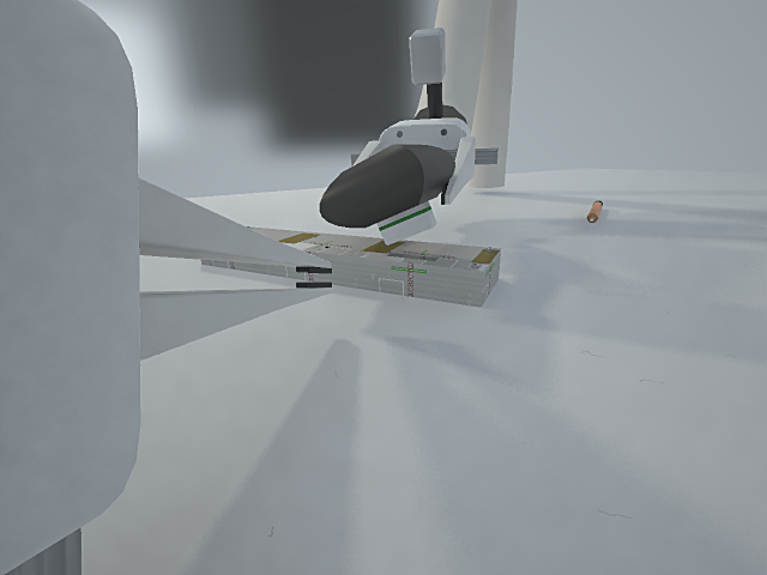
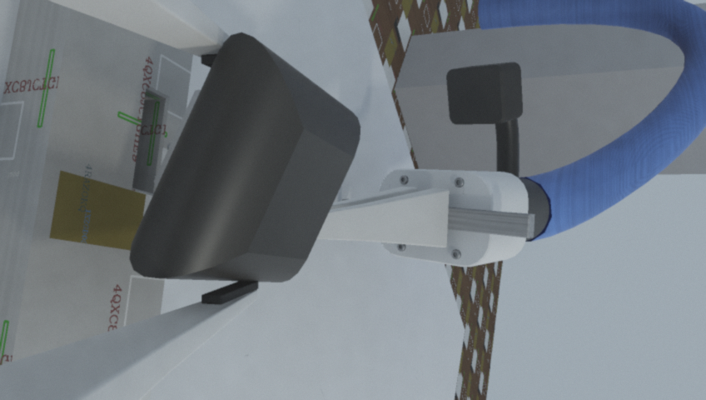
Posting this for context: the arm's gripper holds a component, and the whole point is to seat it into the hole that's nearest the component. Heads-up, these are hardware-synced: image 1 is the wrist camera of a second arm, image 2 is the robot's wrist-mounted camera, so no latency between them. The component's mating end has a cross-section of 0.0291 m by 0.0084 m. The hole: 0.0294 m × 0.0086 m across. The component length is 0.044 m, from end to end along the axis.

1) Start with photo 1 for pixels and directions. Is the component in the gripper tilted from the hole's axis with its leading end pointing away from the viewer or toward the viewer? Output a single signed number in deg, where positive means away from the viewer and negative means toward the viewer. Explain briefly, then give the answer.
If it were straight, the component would be seen about 78° from end-on
It's seen about 86° from end-on
Its back end leans 86 - 78 = 8° away from the viewer, so its leading end points toward the viewer
Final answer: -8
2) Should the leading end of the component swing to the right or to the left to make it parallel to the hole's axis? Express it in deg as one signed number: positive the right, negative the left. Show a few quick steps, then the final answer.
Leading end at [411, 235]
30 mm back along its center line: [389, 182]
If it were straight, that would be at [411, 177]
The difference has a component of 21.8 px to the left
At about 1.92 px/mm, that's 21.8 / 1.92 = 11.4 mm
Its back end leans asin(11.4 / 30) = 22° that way, so its leading end points to the right
Final answer: -22
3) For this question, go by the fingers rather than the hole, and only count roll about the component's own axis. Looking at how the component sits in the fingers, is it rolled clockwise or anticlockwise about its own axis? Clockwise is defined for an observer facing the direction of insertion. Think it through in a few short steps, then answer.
Across its leading end, its midline runs from [390, 243] to [434, 226]
Square in the fingers, that would run from [388, 244] to [435, 225]
So it's rolled about 10° clockwise
Final answer: Clockwise
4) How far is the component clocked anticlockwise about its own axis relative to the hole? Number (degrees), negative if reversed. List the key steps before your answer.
Across its leading end, its midline runs from [390, 243] to [434, 226]
Matched to the hole, that would run from [390, 243] to [433, 226]
So it's rolled about 2° anticlockwise
Final answer: 2
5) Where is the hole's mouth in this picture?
[411, 255]
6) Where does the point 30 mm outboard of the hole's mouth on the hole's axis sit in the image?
[411, 200]
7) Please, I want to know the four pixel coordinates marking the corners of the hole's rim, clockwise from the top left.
[384, 255], [390, 251], [439, 256], [434, 260]
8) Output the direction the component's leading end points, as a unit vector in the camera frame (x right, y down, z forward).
[0.39, 0.90, 0.18]
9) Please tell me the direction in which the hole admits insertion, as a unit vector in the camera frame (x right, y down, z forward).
[0.02, 0.94, 0.35]
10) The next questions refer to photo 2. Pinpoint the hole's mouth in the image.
[151, 141]
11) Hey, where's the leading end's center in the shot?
[183, 139]
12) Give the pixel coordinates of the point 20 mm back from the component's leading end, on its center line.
[236, 165]
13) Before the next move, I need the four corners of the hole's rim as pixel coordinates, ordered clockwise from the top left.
[147, 88], [167, 98], [155, 193], [134, 187]
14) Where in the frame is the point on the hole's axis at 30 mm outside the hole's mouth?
[239, 137]
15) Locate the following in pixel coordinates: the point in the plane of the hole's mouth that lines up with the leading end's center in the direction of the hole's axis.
[151, 141]
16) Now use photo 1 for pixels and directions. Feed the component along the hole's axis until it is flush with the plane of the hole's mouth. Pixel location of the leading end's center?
[411, 255]
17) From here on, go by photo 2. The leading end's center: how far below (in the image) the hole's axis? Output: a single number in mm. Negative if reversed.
-0.1
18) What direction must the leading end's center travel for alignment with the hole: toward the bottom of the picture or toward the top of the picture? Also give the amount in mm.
0.1 mm down
